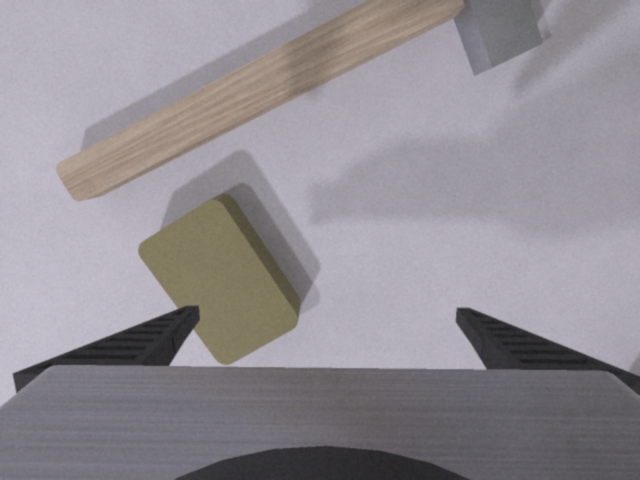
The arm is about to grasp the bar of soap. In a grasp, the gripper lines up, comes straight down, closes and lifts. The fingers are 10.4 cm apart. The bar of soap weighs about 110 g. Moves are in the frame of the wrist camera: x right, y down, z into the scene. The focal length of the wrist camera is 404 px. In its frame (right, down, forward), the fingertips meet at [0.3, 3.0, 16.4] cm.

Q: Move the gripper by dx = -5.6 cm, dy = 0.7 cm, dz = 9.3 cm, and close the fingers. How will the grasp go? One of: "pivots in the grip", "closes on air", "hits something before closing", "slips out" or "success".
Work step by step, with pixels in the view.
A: Open fingertips: [155, 297] and [318, 298]
Their height above the table: 0.8 cm
Way in: clear.
The fingers overlap it by 1.8 cm from their tips.
Width at the pads: 7.0 cm
Once gripped, the pads press on it about 30° from head-on.
Weight: about 110 g
Center of mass: [225, 278], 1.7 cm horizontally from the middle of where it's gripped
The pads can hold that.
Answer: success

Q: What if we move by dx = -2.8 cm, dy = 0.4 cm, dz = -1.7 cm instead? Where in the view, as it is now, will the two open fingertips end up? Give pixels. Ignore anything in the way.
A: [109, 331] and [393, 334]

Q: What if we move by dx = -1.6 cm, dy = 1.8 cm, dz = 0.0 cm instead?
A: [160, 355] and [416, 358]
